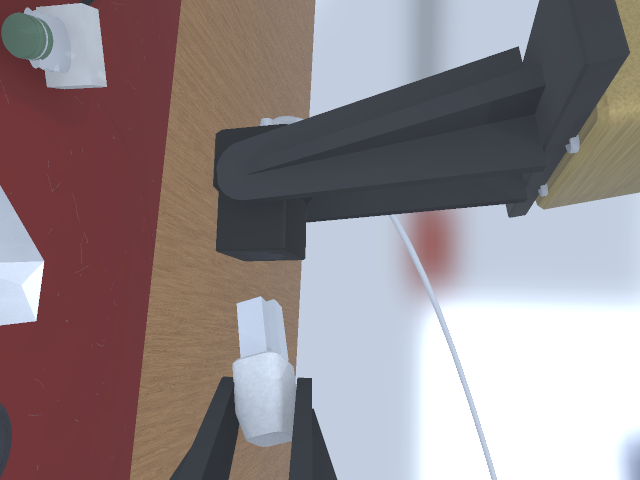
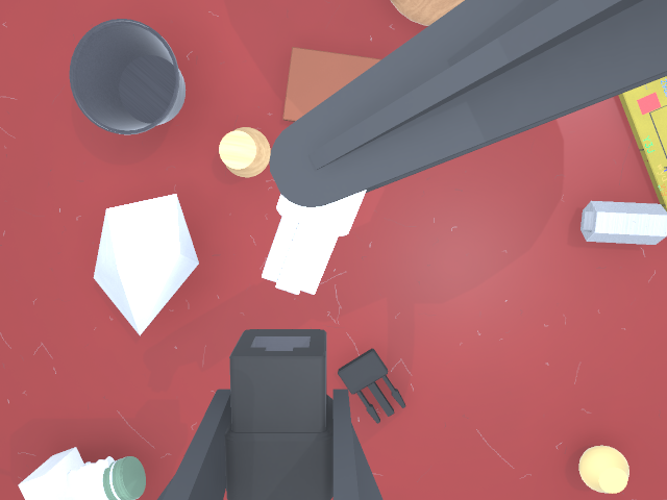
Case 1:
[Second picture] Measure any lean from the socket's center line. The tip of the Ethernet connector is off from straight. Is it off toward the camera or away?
away
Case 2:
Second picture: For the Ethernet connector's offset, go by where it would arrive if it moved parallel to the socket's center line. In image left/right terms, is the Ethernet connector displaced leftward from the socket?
No
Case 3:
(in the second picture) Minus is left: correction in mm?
-1.9 mm
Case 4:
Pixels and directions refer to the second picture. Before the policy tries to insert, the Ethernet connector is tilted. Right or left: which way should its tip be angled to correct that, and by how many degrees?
Right, 19 degrees
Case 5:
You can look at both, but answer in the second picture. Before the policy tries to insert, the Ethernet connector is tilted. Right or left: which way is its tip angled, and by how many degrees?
Left, 19 degrees
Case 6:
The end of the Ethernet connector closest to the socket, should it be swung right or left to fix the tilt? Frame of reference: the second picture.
It should be swung right.
